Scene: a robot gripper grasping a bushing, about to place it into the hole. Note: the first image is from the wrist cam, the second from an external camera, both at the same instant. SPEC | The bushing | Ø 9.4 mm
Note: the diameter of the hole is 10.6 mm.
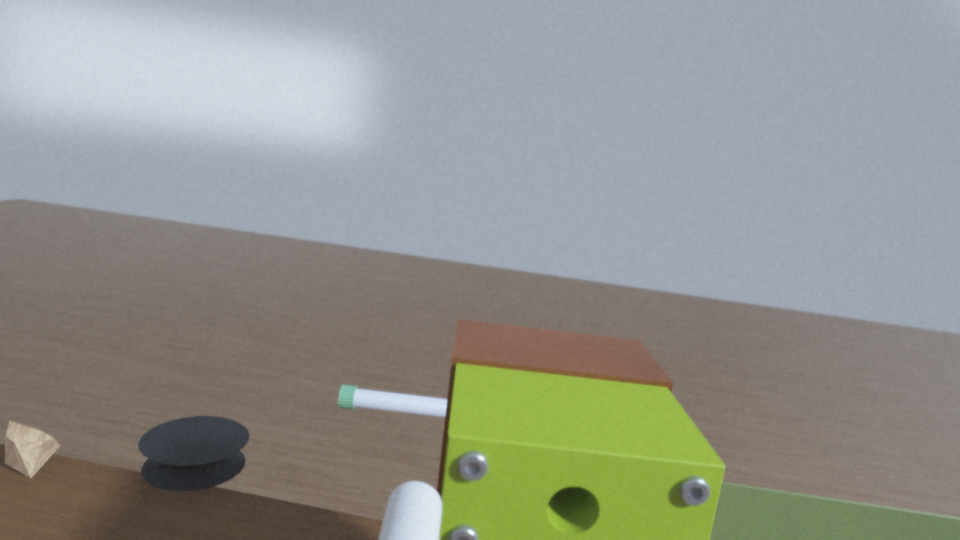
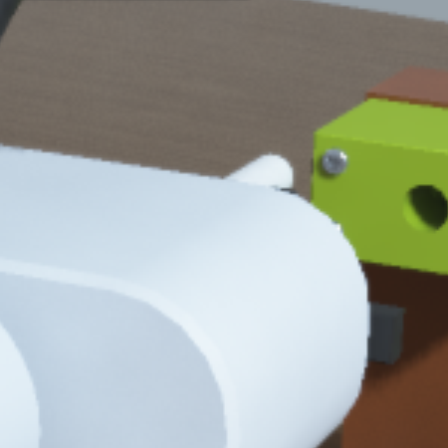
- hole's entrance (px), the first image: [573, 510]
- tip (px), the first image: [414, 505]
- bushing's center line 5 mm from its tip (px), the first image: [411, 523]
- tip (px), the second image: [272, 176]
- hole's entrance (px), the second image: [425, 208]
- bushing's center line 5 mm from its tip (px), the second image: [263, 181]
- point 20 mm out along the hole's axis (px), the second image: [397, 230]
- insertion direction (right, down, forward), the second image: [0.31, -0.31, 0.90]
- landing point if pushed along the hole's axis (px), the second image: [293, 163]
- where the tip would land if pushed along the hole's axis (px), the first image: [422, 467]

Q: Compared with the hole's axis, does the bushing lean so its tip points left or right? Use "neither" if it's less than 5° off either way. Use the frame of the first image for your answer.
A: neither

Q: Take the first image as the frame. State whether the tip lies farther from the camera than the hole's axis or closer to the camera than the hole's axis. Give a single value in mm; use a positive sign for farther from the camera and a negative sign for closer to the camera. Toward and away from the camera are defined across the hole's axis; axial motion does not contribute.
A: -10.5

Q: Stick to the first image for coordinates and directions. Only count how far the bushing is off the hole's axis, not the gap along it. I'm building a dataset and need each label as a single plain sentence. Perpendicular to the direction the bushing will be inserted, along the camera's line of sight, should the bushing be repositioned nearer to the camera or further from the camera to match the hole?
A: It should be repositioned further from the camera.

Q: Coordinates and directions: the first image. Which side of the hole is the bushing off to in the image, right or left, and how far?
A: Left, 29.5 mm

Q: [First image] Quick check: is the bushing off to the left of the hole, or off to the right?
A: It's off to the left.
